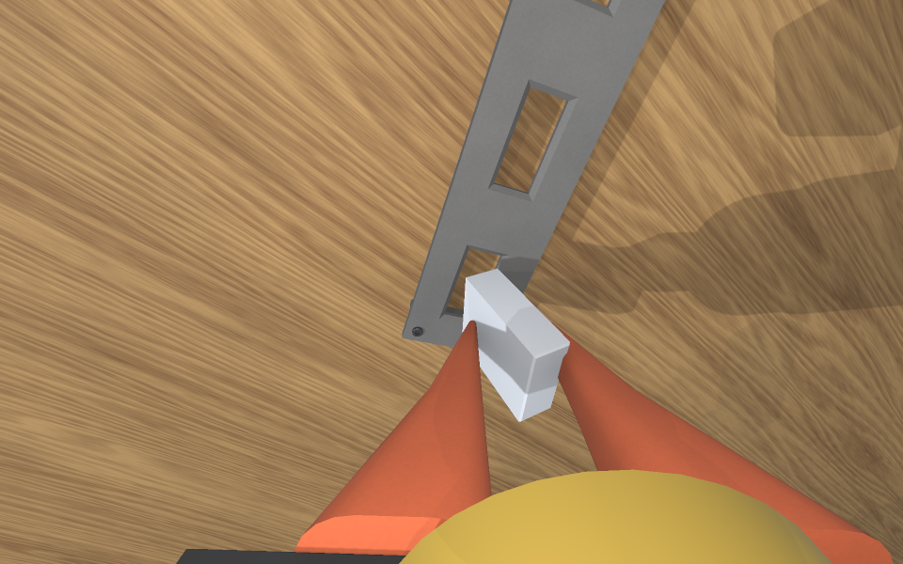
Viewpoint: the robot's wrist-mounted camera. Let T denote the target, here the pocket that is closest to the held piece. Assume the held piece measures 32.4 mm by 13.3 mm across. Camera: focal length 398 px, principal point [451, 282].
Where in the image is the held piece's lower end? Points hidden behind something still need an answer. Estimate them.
[478, 305]
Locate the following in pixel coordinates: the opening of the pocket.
[472, 288]
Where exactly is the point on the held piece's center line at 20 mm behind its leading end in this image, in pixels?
[506, 339]
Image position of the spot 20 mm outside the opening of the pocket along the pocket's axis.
[480, 317]
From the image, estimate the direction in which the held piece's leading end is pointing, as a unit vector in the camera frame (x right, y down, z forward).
[-0.45, -0.56, 0.70]
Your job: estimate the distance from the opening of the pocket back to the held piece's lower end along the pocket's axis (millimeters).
12.3 mm
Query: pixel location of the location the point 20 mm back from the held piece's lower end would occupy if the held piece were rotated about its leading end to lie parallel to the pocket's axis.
[487, 338]
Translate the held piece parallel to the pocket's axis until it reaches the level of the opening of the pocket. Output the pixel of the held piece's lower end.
[473, 288]
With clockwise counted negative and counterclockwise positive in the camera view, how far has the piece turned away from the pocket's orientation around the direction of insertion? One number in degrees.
+18°
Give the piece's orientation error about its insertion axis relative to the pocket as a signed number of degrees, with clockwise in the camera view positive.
-18°
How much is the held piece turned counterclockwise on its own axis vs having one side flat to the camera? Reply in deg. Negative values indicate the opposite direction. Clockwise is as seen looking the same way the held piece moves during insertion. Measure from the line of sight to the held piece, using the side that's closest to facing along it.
-32
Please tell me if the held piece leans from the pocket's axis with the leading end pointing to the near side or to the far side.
near side
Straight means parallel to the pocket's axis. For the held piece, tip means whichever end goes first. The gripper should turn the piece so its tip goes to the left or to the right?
So the tip goes to the right.
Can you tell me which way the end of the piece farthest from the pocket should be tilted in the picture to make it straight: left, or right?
Left
